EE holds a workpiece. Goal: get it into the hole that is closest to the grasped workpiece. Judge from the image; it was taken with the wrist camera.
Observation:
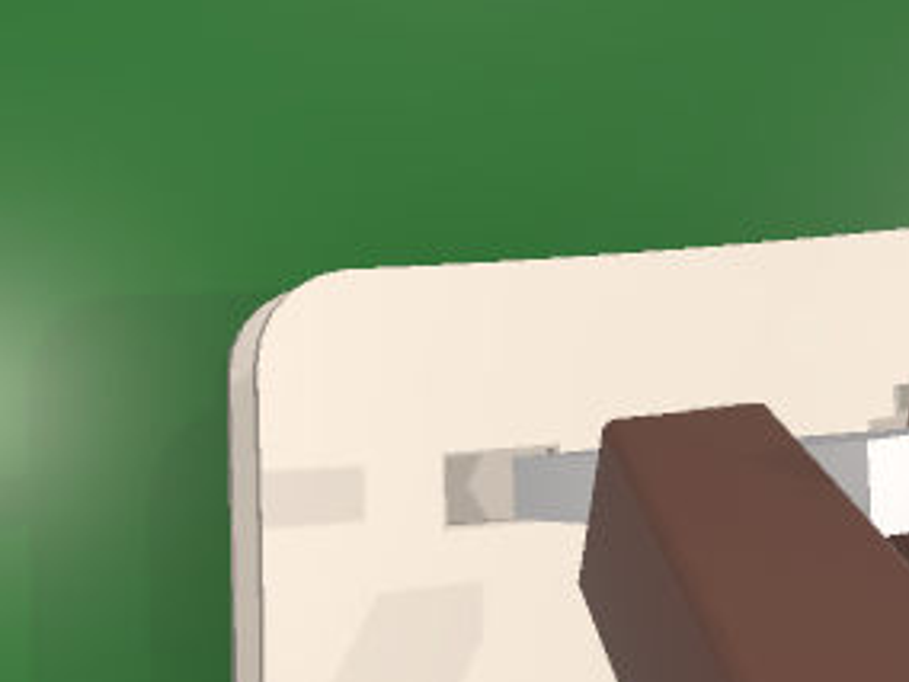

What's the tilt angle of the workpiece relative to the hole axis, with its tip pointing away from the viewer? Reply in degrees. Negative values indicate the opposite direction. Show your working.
If it were straight, the workpiece would be seen about 20° from end-on
It's seen about 22° from end-on
Its tail end leans 22 - 20 = 2° away from the viewer, so its tip points toward the viewer
Final answer: -2
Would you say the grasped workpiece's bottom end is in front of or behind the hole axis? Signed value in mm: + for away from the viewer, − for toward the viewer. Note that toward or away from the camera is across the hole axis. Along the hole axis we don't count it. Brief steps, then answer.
Tip at [567, 482], hole at [502, 487]
Gap along the axis ≈ 15.1 mm
Pushed straight in, it lands at [502, 480]
Its miss has a component of 1.2 px toward the viewer
Scale that way ≈ 12.31 px/mm
Offset = 1.2 / 12.31 = 0.1 mm
Final answer: -0.1
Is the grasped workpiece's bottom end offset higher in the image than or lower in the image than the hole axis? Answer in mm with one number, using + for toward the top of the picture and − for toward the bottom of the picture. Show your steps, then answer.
Tip at [567, 482], hole at [502, 487]
Gap along the axis ≈ 15.1 mm
Pushed straight in, it lands at [502, 480]
Its miss has a component of 6.9 px toward the top of the picture
Scale that way ≈ 12.84 px/mm
Offset = 6.9 / 12.84 = 0.5 mm
Final answer: +0.5
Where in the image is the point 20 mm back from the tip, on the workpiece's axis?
[695, 483]
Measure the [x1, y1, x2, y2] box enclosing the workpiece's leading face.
[512, 447, 621, 518]
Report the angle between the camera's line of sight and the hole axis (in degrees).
17
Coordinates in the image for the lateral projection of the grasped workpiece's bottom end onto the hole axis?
[568, 490]
